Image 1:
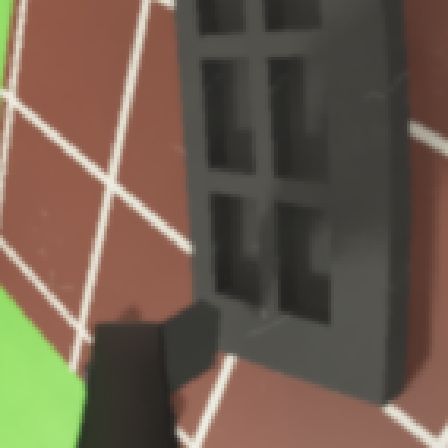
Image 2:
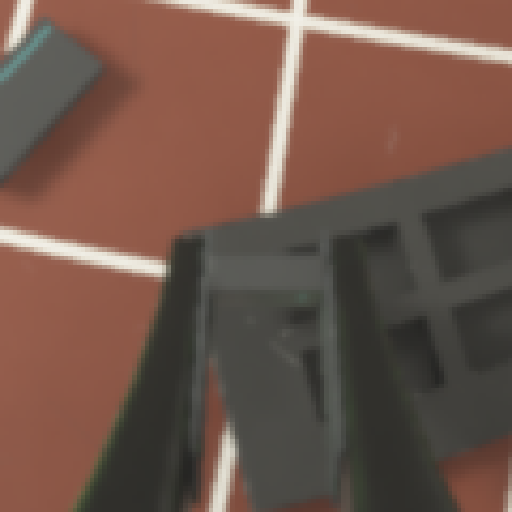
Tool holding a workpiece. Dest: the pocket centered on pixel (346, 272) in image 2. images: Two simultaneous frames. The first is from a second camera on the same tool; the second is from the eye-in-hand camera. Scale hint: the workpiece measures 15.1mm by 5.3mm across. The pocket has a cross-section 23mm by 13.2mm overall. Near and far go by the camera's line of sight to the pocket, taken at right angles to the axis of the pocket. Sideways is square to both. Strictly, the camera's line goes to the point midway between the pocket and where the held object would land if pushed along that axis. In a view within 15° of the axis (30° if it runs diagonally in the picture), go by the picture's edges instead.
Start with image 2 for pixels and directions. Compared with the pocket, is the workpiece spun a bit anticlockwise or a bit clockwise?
clockwise

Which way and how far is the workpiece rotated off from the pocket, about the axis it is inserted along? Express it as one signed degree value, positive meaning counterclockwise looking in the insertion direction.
-15°

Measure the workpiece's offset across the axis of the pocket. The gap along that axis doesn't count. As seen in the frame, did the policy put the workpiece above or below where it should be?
Below

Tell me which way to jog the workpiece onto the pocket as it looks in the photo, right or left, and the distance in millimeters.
Right, 15.2 millimeters

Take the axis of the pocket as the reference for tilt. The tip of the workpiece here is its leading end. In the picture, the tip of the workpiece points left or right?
right
